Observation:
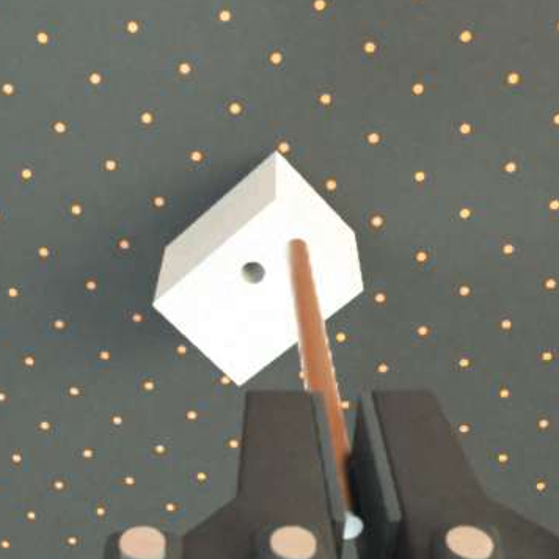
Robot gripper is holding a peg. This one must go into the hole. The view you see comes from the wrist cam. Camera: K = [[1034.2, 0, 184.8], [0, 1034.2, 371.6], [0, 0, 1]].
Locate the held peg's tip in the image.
[295, 248]
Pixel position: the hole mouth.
[252, 272]
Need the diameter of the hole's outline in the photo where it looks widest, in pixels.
26 px
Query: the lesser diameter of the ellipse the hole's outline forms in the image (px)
23 px
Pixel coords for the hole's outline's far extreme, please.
[253, 284]
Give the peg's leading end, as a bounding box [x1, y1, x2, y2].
[283, 237, 308, 259]
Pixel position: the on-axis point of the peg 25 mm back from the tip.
[309, 325]
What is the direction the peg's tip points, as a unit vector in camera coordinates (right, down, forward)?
[0.00, -0.58, 0.82]
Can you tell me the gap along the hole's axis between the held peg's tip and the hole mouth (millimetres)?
7.1 mm
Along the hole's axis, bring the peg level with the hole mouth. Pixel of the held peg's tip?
[295, 232]
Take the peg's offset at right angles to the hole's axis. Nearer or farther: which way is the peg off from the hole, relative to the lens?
Nearer
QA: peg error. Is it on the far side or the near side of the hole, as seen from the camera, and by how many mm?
Near side, 8.1 mm
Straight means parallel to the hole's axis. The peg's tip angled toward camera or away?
toward
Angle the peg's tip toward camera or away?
away
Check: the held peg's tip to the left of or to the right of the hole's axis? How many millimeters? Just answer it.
right, 7.7 mm
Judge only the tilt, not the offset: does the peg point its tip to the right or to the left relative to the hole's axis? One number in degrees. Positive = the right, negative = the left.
-4.1
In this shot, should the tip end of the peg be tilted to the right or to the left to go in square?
It should be tilted to the right.
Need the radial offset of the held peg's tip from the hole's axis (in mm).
11.2 mm
